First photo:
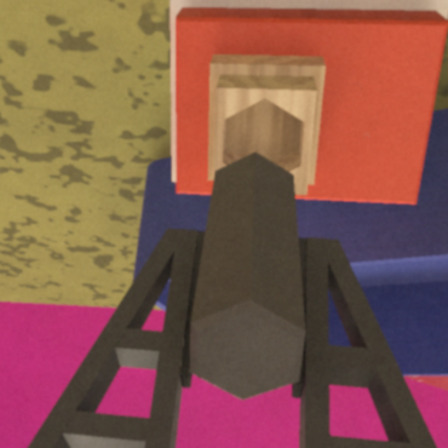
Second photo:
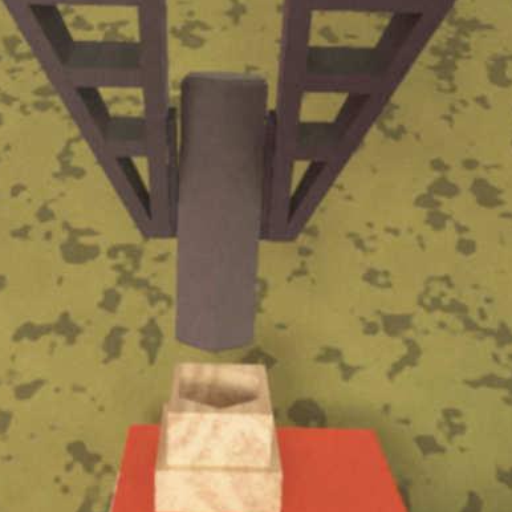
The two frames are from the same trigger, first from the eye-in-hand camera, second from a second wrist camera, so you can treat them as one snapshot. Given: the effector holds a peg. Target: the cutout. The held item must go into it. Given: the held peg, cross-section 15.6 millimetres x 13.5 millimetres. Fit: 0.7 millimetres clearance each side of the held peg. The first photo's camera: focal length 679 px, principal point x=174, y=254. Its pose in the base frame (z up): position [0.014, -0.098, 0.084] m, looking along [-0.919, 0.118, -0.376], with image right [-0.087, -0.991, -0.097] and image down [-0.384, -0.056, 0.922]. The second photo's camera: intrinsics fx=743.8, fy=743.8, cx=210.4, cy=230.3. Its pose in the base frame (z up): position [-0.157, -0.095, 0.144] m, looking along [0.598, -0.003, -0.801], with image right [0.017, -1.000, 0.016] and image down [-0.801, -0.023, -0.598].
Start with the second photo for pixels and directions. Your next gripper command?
Tilt the peg's tail end 3° away from the viewer, pivoting on its tip. Shift the peg 1 mm to the right and 5 mm away from the viewer. Then push it straight in.
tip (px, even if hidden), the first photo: x=252, y=190
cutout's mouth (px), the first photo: x=262, y=143
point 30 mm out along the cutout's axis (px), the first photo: x=259, y=209
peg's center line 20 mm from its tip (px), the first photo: x=250, y=248
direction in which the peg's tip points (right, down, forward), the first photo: [0.12, -0.52, 0.85]
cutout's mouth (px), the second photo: x=219, y=387
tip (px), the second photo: x=214, y=335
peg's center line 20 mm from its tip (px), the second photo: x=218, y=227
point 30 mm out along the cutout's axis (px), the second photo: x=223, y=232
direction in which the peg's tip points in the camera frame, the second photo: [-0.04, 0.95, 0.29]
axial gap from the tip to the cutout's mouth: 12 mm
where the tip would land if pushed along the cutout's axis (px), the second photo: x=212, y=398
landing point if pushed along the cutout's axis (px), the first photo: x=254, y=165
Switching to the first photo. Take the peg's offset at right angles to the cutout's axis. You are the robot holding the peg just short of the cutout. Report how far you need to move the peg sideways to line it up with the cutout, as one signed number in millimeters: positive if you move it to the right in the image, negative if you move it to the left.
+1 mm
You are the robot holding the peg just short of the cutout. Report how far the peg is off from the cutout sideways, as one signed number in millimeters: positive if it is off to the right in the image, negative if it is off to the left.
-1 mm
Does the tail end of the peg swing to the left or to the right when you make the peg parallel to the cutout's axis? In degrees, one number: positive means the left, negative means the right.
1
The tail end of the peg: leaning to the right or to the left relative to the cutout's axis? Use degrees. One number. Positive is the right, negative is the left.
1
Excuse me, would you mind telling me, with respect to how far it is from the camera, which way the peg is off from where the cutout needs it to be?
Too far from the camera
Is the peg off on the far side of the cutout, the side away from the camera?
Yes
